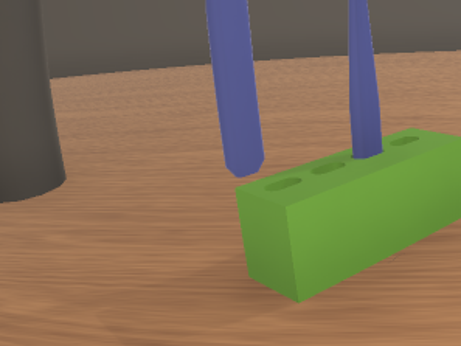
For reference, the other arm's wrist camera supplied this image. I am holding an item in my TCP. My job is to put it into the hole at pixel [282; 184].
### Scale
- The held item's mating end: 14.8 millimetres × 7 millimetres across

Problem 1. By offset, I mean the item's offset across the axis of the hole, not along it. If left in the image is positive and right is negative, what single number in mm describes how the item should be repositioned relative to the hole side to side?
-12.2 mm
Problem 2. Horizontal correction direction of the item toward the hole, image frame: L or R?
R
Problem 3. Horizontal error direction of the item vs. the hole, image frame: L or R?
L
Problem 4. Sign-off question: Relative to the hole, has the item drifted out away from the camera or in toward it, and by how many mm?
In toward the camera, 18.7 mm
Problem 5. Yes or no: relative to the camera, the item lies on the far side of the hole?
No
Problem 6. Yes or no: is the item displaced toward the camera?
Yes
